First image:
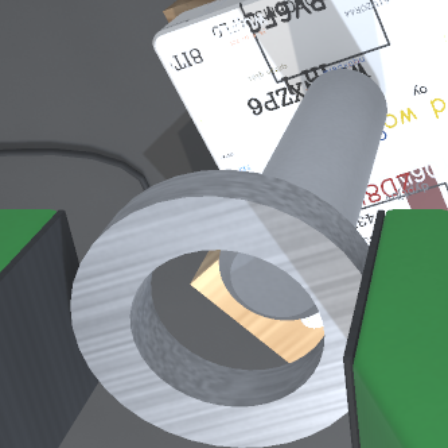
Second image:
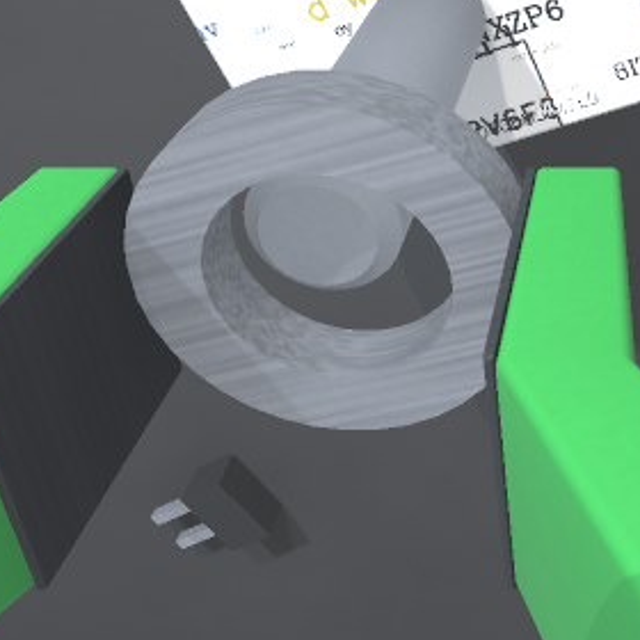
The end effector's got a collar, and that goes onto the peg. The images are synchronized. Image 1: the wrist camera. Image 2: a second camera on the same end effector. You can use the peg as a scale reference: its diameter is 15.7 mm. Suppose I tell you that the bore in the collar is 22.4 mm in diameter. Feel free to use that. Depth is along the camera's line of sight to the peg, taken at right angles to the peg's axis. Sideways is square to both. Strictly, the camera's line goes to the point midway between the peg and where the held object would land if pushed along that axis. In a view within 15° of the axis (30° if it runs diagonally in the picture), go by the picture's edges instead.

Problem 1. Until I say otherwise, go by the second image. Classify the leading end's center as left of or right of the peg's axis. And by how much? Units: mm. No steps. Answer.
2.7 mm right
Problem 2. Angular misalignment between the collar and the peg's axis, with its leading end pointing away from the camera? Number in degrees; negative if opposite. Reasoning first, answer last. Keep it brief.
If it were straight, the collar would be seen about 37° from end-on
It's seen about 38° from end-on
Its rear end leans 38 - 37 = 1° away from the camera, so its leading end points toward the camera
=> -1
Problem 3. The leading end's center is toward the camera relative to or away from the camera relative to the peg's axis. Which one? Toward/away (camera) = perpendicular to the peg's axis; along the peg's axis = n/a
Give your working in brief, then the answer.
The second image: leading end at (349, 238), peg at (317, 236)
The first image: leading end at (242, 298), peg at (276, 279)
Let g be the gap along the axis, d the offset away from the second image's camera, and s the offset to the right in the second image
s ≈ 2.7 mm
In the second image it looks -1.1 mm out along the axis: 0.61 g + 0.79 d - 0.02 s = -1.1
In the first image it looks 3.6 mm out along the axis: 0.59 g - 0.81 d - 0.07 s = 3.6
Solving: g = 2.2 mm, d = -3.0 mm
=> Toward
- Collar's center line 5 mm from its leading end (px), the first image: (232, 322)
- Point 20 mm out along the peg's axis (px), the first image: (233, 386)
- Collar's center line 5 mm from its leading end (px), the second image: (334, 268)
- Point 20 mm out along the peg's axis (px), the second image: (246, 373)
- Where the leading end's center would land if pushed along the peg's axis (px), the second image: (355, 225)
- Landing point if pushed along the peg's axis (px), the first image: (247, 288)
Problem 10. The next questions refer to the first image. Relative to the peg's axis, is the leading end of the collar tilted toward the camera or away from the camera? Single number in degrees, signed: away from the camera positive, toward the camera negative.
1
